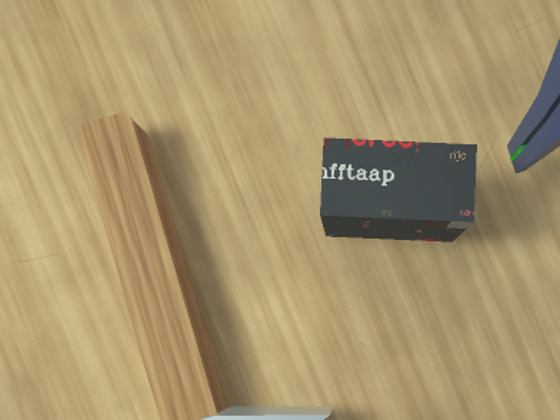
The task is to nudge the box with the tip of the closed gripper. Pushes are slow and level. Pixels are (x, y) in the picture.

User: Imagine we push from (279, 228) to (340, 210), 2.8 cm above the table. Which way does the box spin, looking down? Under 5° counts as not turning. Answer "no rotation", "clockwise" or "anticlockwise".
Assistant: no rotation
